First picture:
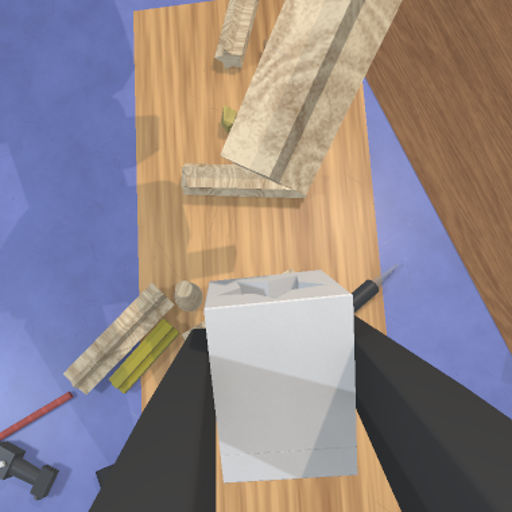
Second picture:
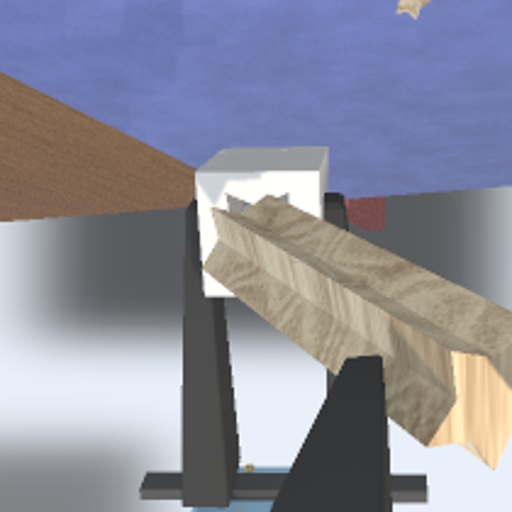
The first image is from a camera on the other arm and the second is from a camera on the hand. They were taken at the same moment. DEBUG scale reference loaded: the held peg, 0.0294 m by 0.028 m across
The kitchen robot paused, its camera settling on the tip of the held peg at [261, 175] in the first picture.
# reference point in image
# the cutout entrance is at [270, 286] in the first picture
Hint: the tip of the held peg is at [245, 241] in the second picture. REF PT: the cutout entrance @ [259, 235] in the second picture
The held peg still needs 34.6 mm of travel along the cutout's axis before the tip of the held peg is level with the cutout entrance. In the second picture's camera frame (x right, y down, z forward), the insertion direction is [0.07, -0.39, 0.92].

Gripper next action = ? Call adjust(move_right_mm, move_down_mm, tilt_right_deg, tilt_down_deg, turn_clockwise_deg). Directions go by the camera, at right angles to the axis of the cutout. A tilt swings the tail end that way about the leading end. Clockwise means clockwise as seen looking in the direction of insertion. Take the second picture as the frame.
adjust(-0.1, 6.7, -30, -1, 5)
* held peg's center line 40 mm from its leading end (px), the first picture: [322, 41]
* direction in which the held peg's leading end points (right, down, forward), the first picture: [-0.39, 0.86, 0.32]
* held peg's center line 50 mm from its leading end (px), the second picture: [322, 290]
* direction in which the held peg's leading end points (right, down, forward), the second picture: [-0.44, -0.37, 0.82]
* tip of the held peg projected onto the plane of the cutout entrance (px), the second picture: [259, 216]
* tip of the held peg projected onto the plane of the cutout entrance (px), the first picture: [269, 282]
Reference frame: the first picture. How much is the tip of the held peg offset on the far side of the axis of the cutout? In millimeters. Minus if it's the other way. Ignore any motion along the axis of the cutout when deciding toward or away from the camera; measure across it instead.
+6.7
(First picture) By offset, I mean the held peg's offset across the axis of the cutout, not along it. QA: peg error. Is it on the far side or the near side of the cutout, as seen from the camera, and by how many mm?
Far side, 6.7 mm
